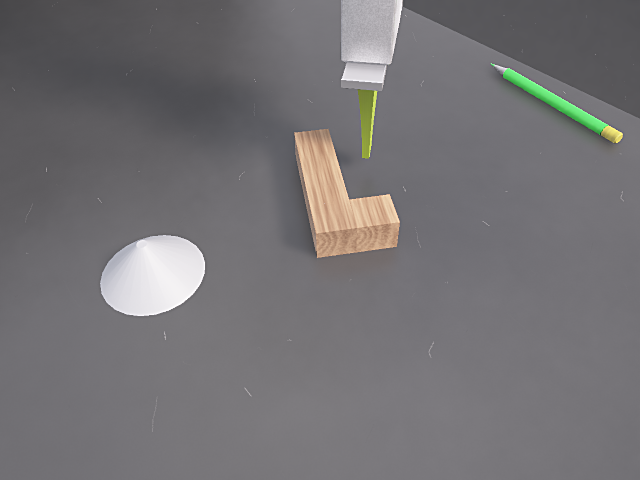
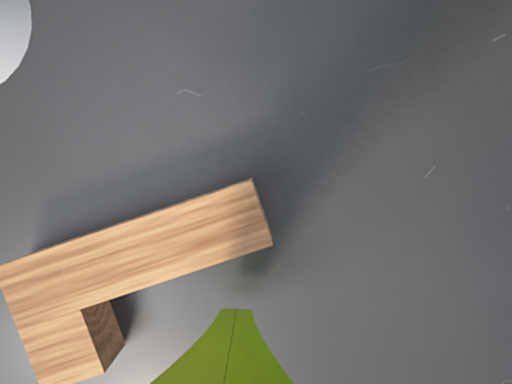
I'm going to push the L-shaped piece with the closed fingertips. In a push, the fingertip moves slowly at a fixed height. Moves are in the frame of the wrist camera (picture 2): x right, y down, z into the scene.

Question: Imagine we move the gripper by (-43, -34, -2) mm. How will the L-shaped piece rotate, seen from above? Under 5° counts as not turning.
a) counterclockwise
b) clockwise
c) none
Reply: a

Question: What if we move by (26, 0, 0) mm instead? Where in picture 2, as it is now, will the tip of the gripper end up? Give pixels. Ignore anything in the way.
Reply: (299, 313)

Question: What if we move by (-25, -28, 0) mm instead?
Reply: (176, 244)

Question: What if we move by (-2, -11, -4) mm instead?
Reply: (231, 289)

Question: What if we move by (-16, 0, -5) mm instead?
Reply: (195, 317)
